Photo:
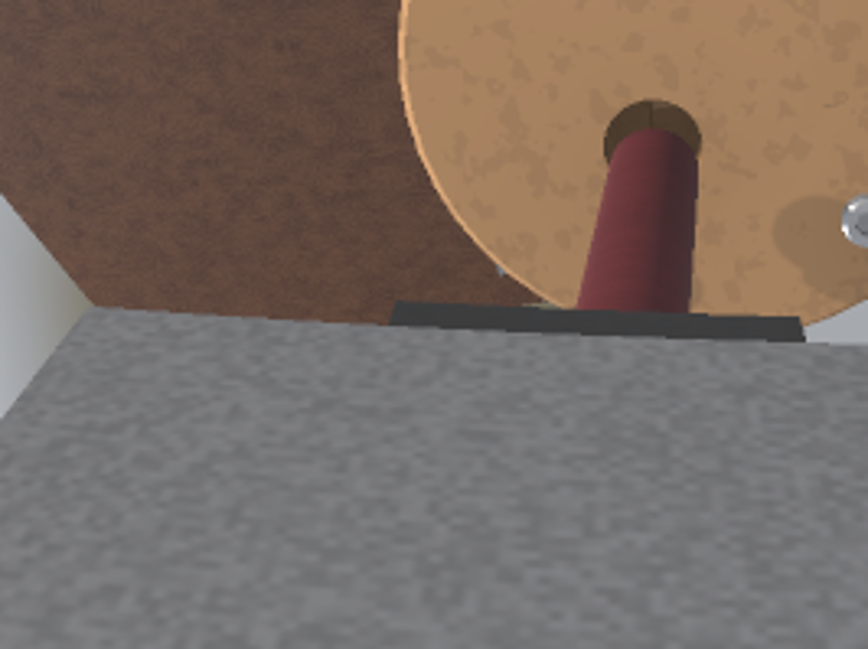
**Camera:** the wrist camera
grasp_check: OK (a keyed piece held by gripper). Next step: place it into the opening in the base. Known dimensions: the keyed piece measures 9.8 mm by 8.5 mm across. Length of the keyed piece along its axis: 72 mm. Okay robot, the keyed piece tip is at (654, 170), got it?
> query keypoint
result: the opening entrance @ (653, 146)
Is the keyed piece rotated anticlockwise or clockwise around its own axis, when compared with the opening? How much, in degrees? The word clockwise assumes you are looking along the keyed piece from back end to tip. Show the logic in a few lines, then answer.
Across its tip, its midline runs from (610, 167) to (698, 173)
Matched to the opening, that would run from (611, 177) to (698, 163)
So it's rolled about 14° clockwise
Answer: 14° clockwise
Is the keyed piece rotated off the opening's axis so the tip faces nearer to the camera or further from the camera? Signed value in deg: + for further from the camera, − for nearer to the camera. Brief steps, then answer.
If it were straight, the keyed piece would be seen about 21° from end-on
It's seen about 21° from end-on
Its back end leans 21 - 21 = 0°
Answer: 0
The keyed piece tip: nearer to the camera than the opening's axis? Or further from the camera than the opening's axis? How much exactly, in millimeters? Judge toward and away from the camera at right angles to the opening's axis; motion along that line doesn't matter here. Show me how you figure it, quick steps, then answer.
Tip at (654, 170), opening at (653, 146)
Gap along the axis ≈ 3.9 mm
Pushed straight in, it lands at (655, 155)
Its miss has a component of 8.9 px further from the camera
Scale that way ≈ 9.72 px/mm
Offset = 8.9 / 9.72 = 0.9 mm
Answer: 0.9 mm further
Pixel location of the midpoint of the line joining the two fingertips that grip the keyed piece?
(586, 603)
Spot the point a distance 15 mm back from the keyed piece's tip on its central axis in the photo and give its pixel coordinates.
(644, 233)
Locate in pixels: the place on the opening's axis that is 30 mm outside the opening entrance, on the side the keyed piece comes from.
(646, 278)
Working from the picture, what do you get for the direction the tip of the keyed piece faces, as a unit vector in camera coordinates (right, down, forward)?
[0.08, -0.34, 0.94]
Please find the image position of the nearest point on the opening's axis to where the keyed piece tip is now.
(652, 160)
